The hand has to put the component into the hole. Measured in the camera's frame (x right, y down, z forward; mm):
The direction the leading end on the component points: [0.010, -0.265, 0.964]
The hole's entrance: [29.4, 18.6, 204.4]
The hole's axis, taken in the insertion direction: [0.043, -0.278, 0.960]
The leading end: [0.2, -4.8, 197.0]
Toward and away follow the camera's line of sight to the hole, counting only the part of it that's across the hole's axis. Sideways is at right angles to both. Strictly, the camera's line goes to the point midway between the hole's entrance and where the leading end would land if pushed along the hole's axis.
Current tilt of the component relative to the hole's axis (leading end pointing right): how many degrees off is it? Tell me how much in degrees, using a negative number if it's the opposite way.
-2
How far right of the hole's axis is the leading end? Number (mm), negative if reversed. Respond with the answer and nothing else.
-26.5
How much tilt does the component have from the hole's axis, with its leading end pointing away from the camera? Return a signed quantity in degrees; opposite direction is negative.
1
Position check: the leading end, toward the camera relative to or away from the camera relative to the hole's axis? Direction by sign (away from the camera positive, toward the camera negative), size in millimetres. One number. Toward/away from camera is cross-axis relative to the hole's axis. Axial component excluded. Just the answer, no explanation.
-27.5
